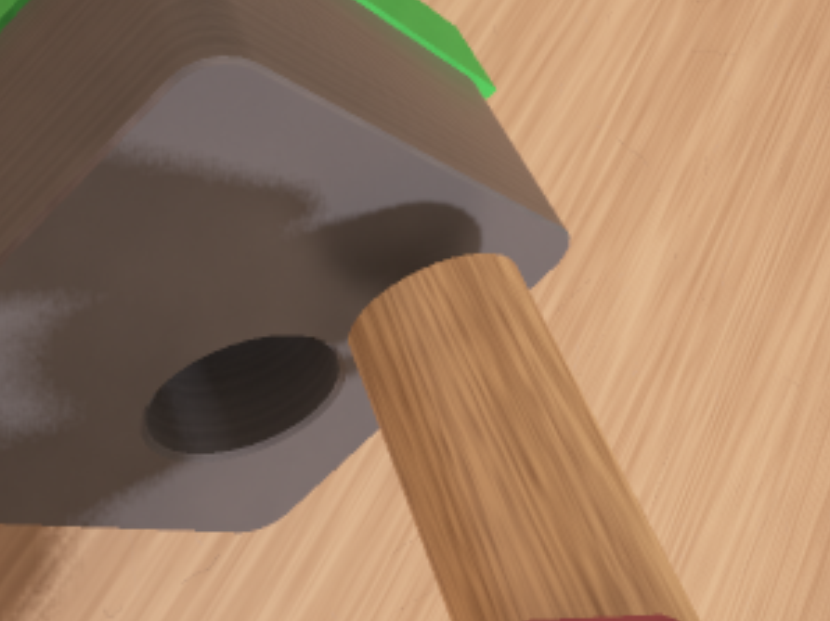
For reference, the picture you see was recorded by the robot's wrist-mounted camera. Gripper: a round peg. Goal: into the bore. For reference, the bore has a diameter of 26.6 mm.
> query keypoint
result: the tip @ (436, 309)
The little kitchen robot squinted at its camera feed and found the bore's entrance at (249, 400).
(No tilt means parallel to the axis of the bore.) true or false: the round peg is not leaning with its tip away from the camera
true
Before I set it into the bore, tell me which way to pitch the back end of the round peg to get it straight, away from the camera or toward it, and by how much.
Toward the camera by 8°
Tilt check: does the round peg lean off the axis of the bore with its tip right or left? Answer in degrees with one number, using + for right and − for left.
-1
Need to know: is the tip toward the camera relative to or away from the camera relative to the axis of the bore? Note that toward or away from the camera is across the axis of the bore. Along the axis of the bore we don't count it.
Toward
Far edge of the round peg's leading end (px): (441, 346)
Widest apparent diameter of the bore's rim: 203 px
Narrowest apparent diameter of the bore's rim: 102 px
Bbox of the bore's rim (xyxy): [147, 339, 340, 458]
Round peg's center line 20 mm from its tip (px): (495, 440)
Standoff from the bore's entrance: 8 mm
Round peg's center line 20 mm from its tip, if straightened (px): (492, 431)
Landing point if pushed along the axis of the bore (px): (417, 265)
